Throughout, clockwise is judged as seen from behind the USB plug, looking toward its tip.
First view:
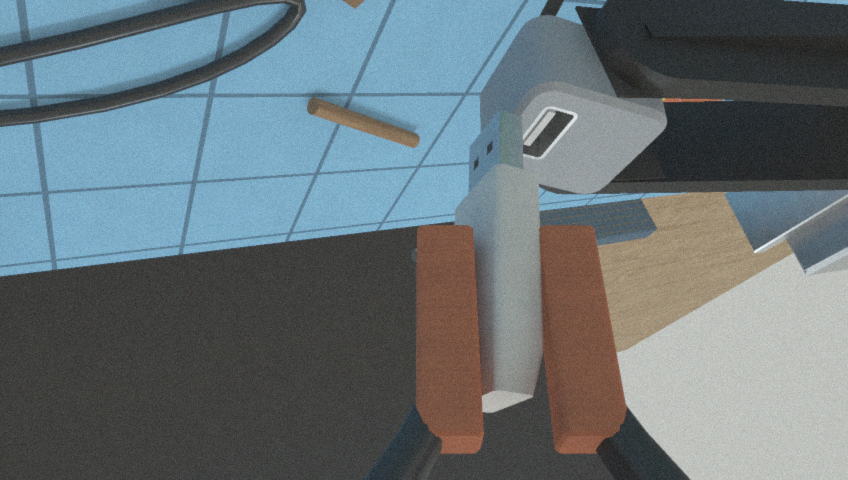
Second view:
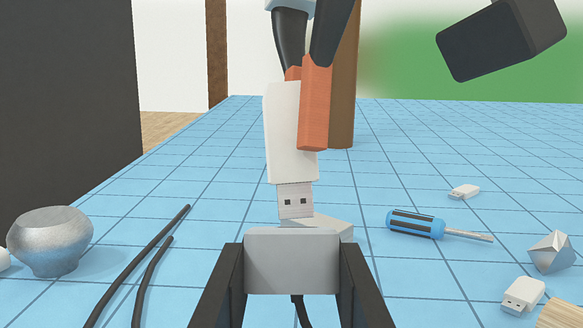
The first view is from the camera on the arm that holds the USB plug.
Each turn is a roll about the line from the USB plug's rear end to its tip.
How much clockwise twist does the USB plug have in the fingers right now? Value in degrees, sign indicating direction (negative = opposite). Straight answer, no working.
21

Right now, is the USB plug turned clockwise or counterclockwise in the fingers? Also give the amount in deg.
Clockwise, 21°
